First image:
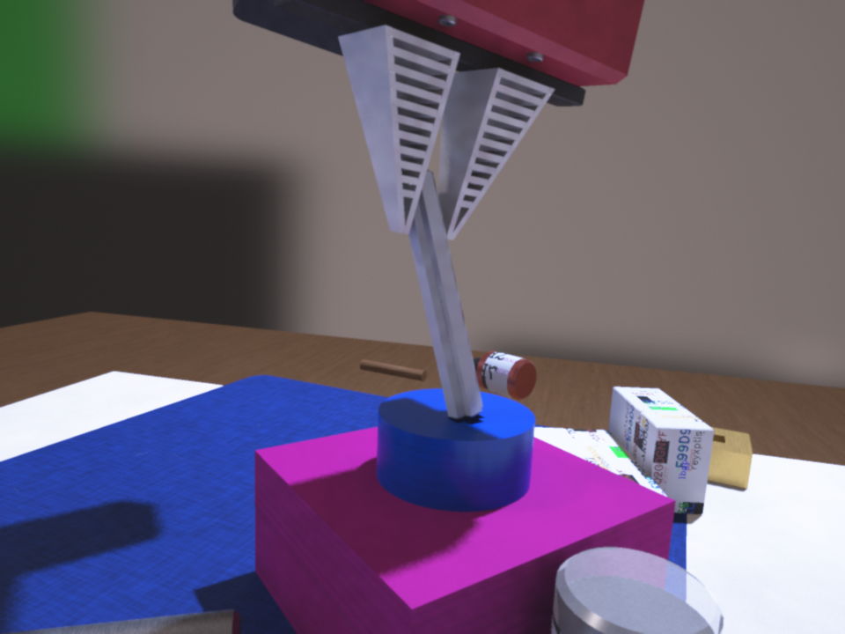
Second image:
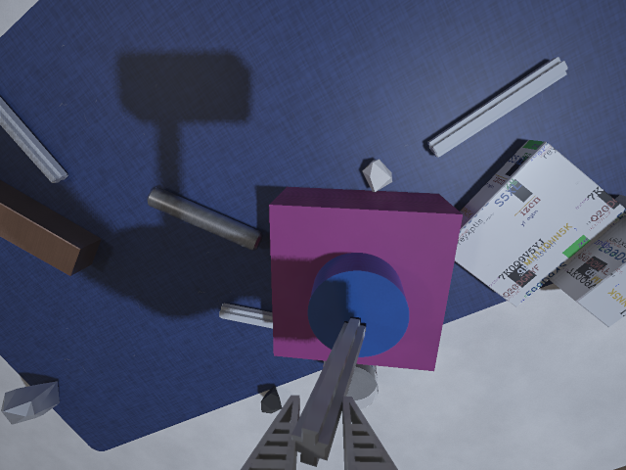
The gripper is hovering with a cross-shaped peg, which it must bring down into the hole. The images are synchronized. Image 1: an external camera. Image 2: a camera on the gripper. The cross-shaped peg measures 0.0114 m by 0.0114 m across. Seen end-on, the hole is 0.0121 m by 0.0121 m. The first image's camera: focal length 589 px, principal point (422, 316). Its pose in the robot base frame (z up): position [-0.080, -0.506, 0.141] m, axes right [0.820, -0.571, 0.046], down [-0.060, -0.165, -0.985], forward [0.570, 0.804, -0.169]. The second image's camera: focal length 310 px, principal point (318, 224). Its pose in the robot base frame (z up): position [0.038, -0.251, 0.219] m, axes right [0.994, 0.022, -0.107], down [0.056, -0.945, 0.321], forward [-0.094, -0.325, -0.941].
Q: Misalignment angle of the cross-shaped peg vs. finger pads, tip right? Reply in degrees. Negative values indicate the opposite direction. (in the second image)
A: 15
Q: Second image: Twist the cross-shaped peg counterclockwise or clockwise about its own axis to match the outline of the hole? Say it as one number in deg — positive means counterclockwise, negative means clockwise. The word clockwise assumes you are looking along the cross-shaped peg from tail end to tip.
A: -1
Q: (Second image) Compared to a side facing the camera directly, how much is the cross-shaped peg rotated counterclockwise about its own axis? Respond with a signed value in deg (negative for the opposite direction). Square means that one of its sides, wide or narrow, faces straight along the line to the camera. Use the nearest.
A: 16
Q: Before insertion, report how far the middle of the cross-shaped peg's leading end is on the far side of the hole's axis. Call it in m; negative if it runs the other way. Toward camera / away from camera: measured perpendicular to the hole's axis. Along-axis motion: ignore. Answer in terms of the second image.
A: 0.000
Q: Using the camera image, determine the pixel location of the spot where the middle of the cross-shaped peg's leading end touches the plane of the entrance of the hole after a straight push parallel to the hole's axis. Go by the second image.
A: (354, 326)
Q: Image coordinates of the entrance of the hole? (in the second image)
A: (354, 326)
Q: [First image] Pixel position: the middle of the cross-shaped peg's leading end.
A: (466, 413)
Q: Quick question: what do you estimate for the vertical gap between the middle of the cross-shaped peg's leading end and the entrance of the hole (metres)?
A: 0.001 m
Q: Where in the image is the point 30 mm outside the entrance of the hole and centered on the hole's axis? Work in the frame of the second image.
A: (355, 367)
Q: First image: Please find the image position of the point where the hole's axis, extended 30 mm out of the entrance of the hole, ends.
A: (471, 331)
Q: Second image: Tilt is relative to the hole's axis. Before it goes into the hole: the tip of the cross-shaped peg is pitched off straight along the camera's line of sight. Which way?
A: Away from the lens
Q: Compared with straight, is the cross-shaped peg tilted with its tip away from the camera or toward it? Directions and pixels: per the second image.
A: It's tilted with its tip away from the camera.
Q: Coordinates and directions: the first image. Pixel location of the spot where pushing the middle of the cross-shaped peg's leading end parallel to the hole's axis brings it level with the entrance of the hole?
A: (466, 417)
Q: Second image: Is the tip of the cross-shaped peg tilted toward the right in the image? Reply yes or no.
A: yes
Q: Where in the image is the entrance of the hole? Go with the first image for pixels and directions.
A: (466, 417)
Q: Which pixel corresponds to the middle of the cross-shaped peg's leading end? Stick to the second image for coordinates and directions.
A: (354, 328)
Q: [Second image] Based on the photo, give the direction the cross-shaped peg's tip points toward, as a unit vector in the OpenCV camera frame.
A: [0.28, -0.12, 0.95]
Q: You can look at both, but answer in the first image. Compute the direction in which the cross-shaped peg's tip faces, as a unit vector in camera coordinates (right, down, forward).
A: [0.21, 0.97, 0.11]
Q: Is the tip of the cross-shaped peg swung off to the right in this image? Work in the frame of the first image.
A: Yes.
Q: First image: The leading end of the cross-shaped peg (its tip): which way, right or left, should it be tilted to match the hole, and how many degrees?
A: Left, 15°
